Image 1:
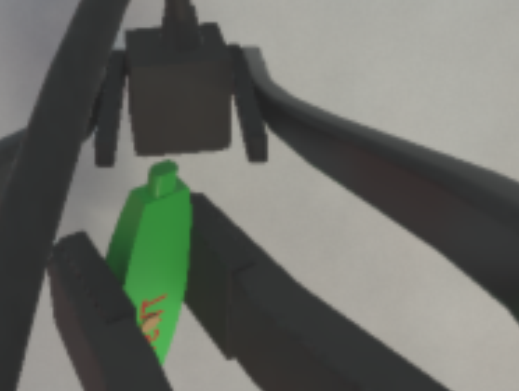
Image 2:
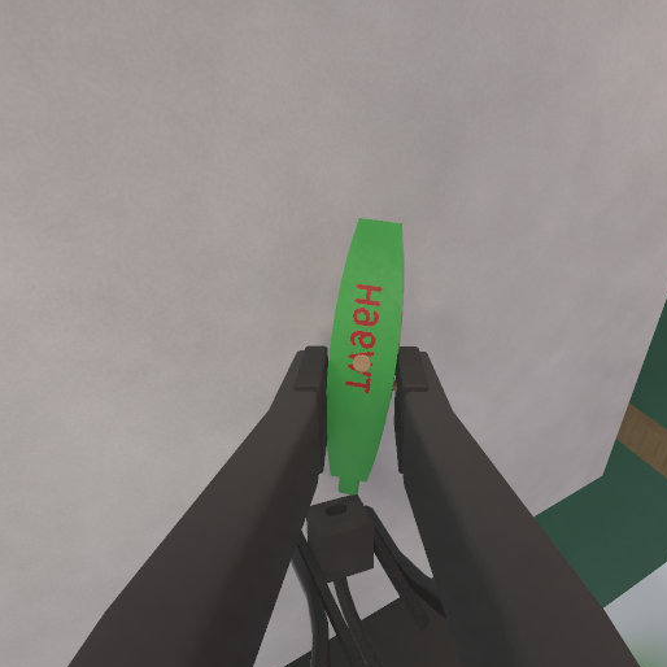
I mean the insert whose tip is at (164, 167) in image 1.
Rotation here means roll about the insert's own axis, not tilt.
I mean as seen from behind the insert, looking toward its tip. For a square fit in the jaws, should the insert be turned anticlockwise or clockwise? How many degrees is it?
anticlockwise, 8°
